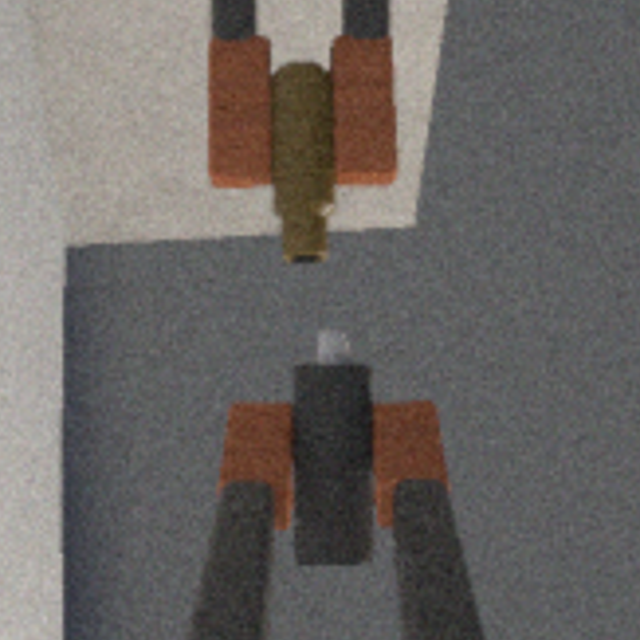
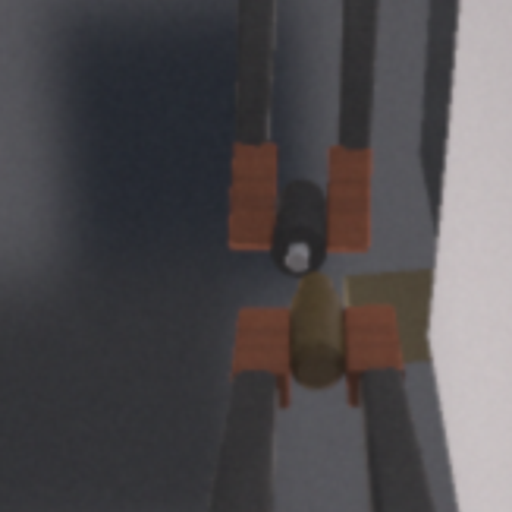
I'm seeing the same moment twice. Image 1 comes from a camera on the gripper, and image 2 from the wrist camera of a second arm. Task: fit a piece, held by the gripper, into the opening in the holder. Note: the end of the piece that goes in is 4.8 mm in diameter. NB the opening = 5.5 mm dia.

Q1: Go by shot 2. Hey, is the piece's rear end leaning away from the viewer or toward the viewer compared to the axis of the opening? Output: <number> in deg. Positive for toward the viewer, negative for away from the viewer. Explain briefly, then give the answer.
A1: Tip at (298, 262)
30 mm back along its center line: (301, 212)
If it were straight, that would be at (298, 210)
The difference has a component of 2.0 px away from the viewer
At about 3.56 px/mm, that's 2.0 / 3.56 = 0.6 mm
Its rear end leans asin(0.6 / 30) = 1° that way, so its tip points toward the viewer
Answer: -1
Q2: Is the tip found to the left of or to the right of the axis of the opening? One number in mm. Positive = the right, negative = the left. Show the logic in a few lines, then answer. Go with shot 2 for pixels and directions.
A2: Tip at (298, 262), opening at (316, 287)
Gap along the axis ≈ 12.9 mm
Pushed straight in, it lands at (297, 288)
Its miss has a component of 18.5 px to the left
Scale that way ≈ 4.52 px/mm
Offset = 18.5 / 4.52 = 4.1 mm
Answer: -4.1
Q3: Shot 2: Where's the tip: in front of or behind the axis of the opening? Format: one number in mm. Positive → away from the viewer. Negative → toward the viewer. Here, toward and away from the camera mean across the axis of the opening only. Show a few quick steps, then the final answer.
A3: Shot 2: tip at (298, 262), opening at (316, 287)
Shot 1: tip at (331, 333), opening at (305, 258)
Let g be the gap along the axis, d the offset away from shot 2's camera, and s the offset to the right in shot 2
s ≈ -4.1 mm
In shot 2 it looks 5.9 mm out along the axis: 0.46 g - 0.89 d - 0.02 s = 5.9
In shot 1 it looks 12.5 mm out along the axis: 0.97 g + 0.24 d = 12.5
Solving: g = 12.9 mm, d = 0.1 mm
Answer: 0.1
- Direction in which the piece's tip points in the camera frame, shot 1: [-0.01, -0.98, 0.20]
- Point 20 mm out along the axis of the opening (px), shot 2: (315, 248)
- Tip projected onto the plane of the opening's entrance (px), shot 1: (329, 258)
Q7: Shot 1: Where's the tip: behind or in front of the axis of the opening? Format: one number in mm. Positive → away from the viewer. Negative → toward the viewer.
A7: 0.3
